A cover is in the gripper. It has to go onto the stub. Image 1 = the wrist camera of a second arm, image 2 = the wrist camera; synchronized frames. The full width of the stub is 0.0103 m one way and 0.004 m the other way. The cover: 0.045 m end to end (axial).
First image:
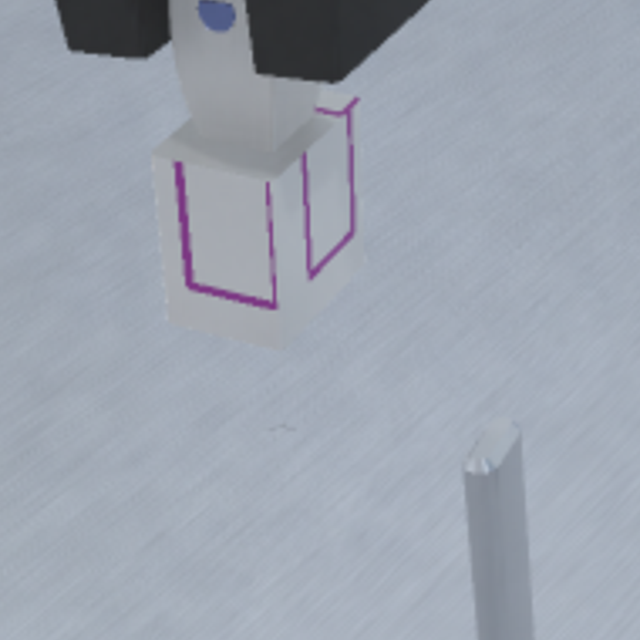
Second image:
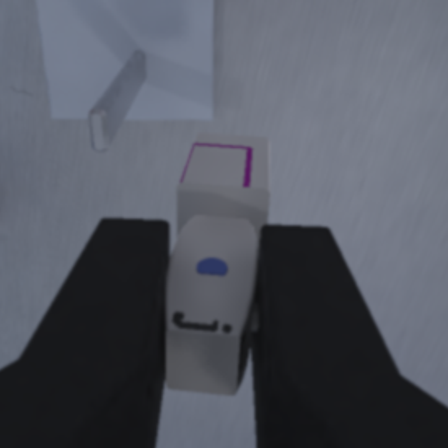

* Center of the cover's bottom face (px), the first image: (268, 292)
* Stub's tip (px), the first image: (491, 438)
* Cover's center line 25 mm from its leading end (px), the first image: (255, 86)
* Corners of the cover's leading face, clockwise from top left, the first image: (164, 324), (255, 236), (368, 262), (283, 354)
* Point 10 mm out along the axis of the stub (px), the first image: (485, 359)
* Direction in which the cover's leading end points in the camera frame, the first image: [-0.01, 0.81, 0.59]
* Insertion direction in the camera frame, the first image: [0.06, 0.82, 0.57]
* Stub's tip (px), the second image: (97, 132)
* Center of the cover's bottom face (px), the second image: (229, 182)
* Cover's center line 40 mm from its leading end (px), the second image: (206, 331)
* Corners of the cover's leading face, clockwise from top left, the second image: (194, 131), (270, 136), (262, 229), (193, 223)
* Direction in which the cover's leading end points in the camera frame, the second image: [0.09, -0.39, 0.92]
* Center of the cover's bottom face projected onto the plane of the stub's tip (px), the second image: (229, 160)
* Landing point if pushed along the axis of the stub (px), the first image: (279, 370)
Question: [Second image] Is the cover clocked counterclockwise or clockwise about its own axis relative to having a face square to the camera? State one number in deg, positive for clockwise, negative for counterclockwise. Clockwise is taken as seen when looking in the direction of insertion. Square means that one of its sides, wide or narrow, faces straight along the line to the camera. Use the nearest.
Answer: -5
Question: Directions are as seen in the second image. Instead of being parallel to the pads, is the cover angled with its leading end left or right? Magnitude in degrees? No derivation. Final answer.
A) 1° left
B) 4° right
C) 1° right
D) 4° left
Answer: B
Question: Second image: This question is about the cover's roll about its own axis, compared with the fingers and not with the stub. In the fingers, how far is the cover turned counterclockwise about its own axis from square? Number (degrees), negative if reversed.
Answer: 0
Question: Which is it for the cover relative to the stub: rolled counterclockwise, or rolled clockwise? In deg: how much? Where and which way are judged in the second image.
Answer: Clockwise, 2°
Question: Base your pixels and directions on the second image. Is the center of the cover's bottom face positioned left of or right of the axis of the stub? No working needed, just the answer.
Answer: Right
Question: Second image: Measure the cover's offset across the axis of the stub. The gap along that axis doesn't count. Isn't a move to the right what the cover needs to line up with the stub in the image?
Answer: No
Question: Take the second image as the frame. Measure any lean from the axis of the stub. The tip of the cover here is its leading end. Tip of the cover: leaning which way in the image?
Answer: Right
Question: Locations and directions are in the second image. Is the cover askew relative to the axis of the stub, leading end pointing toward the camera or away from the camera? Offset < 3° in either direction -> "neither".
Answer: neither
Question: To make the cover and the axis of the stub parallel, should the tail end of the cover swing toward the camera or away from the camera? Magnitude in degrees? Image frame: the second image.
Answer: Toward, 1°
